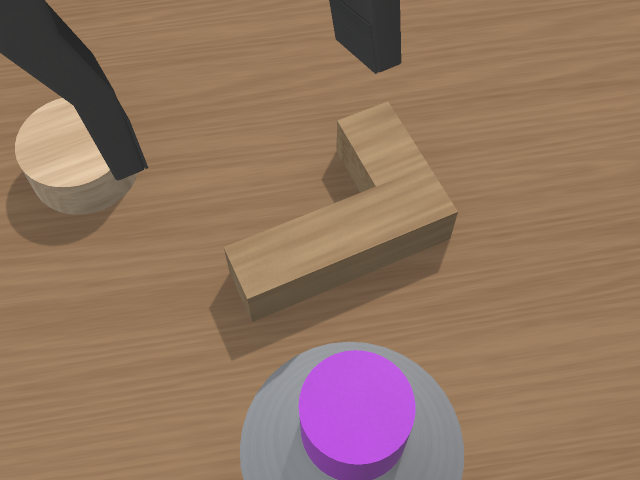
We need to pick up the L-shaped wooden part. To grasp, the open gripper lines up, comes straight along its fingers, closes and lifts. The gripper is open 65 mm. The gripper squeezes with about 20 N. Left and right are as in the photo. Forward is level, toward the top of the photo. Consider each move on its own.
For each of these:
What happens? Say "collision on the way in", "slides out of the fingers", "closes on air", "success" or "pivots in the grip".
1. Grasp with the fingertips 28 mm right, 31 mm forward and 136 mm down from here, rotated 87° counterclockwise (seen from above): success
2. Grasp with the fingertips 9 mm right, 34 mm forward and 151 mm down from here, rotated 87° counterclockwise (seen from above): collision on the way in
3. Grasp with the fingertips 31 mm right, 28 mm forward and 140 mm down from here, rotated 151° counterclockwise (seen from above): collision on the way in
